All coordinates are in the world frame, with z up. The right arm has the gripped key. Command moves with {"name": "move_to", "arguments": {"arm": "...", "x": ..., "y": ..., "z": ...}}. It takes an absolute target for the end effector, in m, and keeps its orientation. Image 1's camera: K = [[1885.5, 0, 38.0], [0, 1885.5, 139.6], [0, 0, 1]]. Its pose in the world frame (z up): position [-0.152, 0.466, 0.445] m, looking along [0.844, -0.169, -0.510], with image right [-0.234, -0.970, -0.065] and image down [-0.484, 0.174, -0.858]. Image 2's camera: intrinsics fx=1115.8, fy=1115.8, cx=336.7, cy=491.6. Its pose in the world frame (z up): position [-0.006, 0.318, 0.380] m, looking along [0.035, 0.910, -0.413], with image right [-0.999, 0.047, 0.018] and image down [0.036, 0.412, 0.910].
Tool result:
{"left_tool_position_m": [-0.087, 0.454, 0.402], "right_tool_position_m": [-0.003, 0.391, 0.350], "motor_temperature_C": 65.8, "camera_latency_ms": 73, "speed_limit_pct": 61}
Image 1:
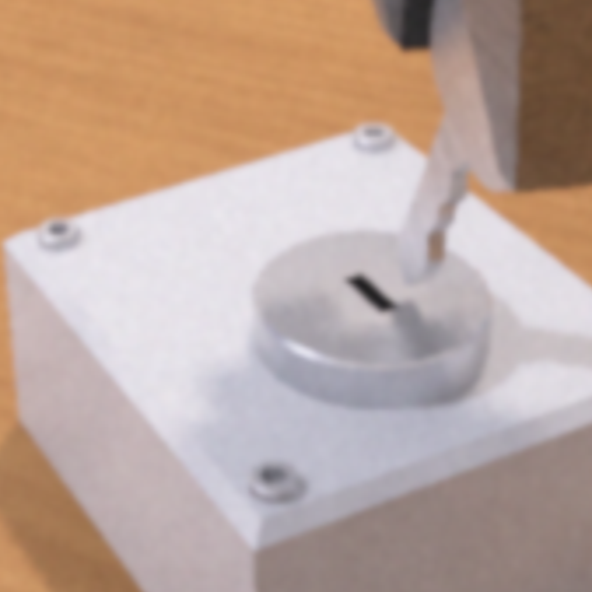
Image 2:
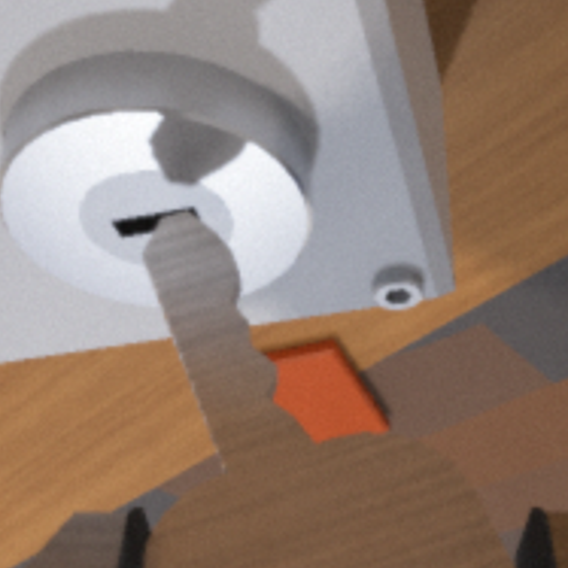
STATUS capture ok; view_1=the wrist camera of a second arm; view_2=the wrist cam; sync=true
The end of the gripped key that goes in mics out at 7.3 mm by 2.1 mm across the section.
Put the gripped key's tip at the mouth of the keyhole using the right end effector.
{"name": "move_to", "arguments": {"arm": "right", "x": -0.001, "y": 0.395, "z": 0.347}}
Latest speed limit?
61%
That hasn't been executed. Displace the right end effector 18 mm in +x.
{"name": "move_to", "arguments": {"arm": "right", "x": 0.015, "y": 0.391, "z": 0.350}}
